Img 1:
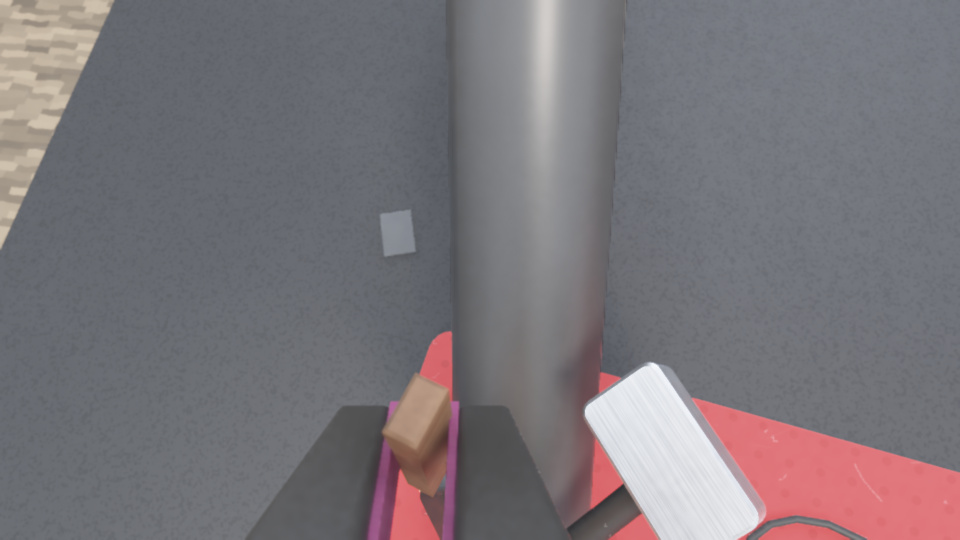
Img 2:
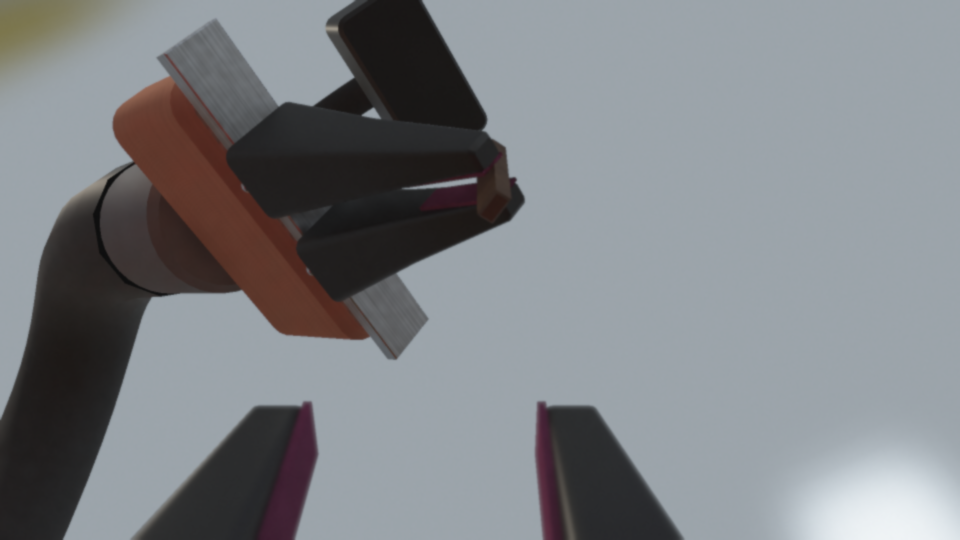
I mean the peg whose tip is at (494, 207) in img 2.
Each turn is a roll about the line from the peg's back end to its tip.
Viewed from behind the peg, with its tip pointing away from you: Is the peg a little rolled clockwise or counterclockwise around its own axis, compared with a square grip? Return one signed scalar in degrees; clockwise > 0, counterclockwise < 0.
27
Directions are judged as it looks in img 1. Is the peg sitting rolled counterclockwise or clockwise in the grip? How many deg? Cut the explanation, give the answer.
clockwise, 27°
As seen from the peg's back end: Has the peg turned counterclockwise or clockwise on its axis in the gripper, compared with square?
clockwise
